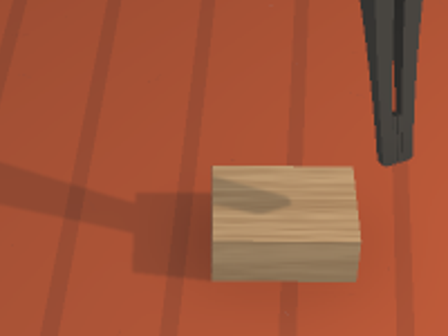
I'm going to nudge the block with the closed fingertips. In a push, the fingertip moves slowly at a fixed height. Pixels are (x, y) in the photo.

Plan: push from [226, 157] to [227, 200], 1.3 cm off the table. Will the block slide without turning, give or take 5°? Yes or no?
No

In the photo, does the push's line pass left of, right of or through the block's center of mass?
Left of it

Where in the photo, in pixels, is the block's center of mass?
[283, 223]

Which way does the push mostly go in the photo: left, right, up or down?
down
